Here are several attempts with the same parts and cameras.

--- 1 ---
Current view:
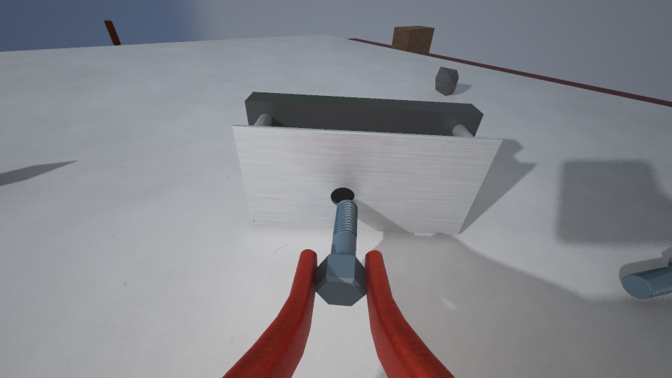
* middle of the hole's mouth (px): (342, 197)
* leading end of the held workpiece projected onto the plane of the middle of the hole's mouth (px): (347, 202)
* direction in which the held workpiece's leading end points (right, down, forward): [0.09, -0.59, 0.80]

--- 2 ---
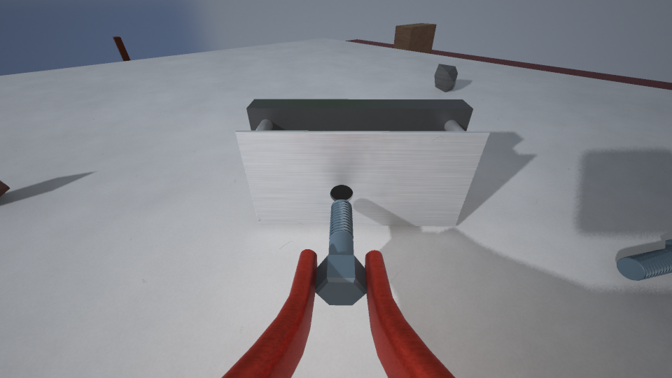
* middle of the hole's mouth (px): (341, 194)
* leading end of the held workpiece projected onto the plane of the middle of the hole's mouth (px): (341, 194)
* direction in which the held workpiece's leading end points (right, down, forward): [0.02, -0.60, 0.80]

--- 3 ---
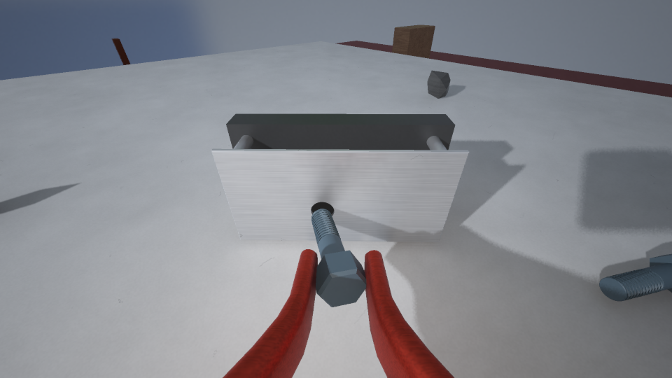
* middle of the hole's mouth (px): (322, 211)
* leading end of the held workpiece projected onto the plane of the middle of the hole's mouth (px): (321, 210)
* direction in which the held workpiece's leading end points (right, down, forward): [-0.22, -0.45, 0.87]

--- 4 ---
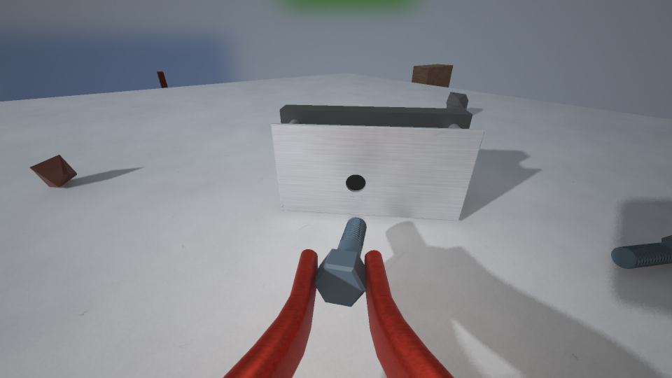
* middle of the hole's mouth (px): (355, 183)
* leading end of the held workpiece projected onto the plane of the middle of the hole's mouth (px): (358, 193)
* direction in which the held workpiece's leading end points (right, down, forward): [0.21, -0.32, 0.92]

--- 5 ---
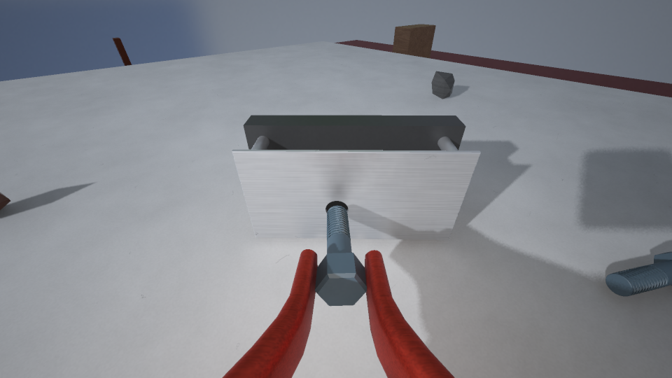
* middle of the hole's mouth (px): (336, 209)
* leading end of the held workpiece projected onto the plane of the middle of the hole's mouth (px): (337, 203)
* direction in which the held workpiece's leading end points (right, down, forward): [-0.03, -0.50, 0.87]

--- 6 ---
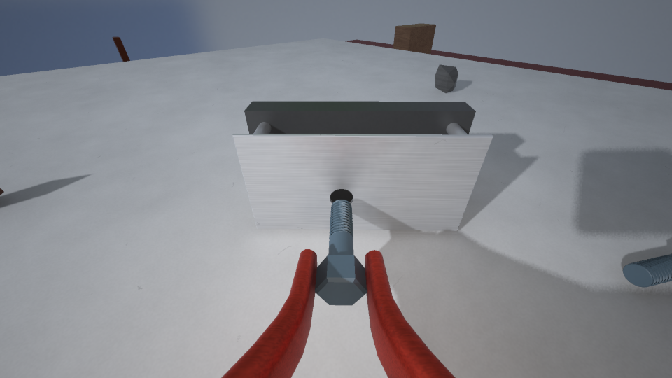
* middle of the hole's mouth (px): (341, 198)
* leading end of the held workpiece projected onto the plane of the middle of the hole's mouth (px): (341, 198)
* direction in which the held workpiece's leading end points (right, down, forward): [0.02, -0.60, 0.80]

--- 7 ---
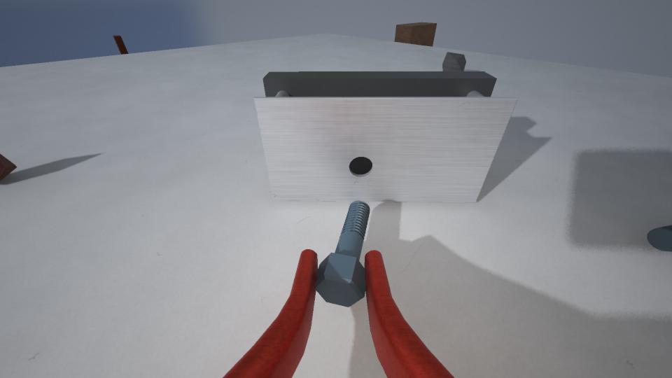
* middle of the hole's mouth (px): (360, 167)
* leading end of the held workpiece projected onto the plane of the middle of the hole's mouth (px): (358, 188)
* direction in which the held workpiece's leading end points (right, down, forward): [0.24, -0.58, 0.78]

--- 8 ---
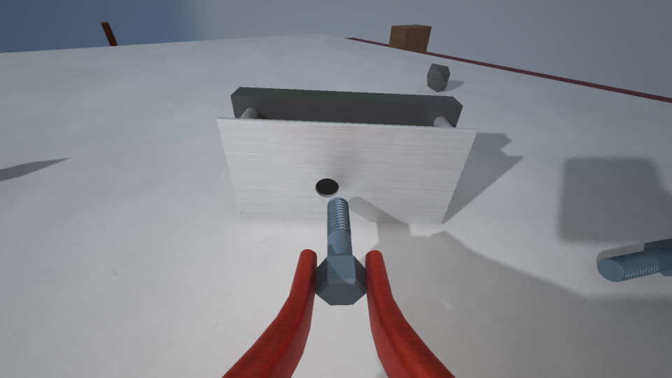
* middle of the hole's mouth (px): (327, 188)
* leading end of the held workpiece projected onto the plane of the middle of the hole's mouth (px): (337, 193)
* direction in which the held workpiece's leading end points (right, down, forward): [-0.02, -0.63, 0.78]
